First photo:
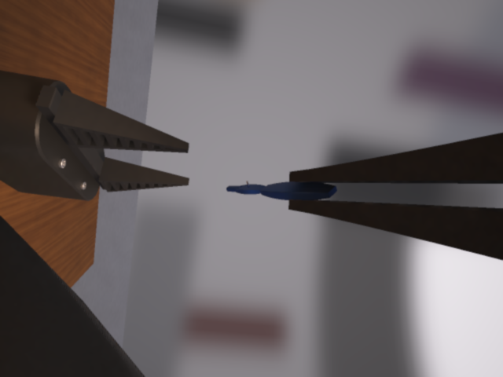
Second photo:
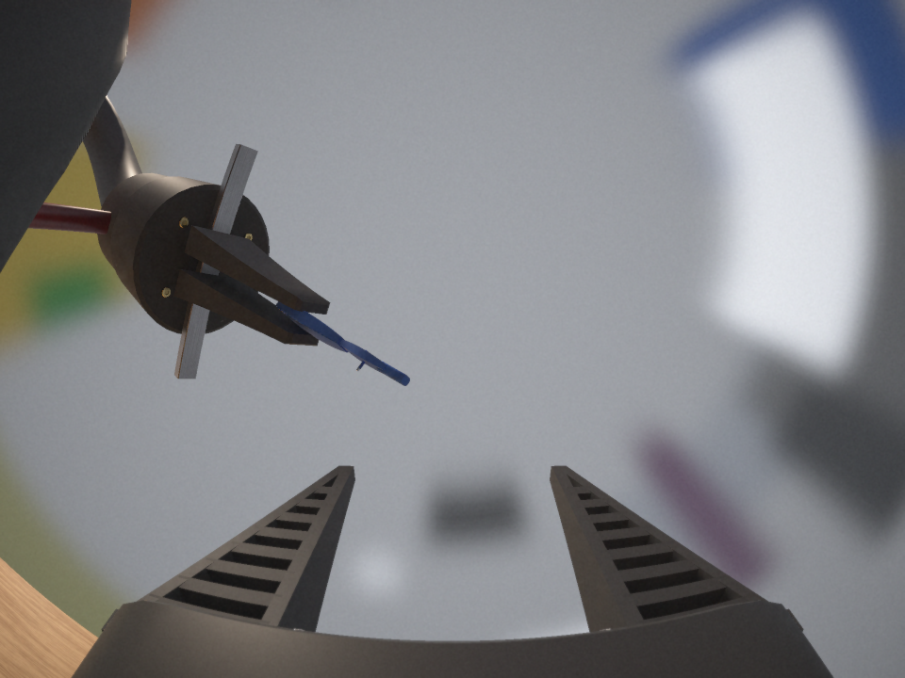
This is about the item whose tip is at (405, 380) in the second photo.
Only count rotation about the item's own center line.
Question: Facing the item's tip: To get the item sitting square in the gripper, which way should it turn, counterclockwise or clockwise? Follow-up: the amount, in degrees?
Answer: counterclockwise, 27.4°

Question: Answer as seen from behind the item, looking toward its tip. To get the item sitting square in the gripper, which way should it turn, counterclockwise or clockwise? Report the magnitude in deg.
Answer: clockwise, 27.4°

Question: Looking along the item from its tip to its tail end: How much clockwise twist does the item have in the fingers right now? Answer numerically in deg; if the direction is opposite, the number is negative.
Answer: 27.4

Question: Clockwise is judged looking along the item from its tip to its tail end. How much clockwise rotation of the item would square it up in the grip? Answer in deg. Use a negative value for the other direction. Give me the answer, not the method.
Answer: -27.4
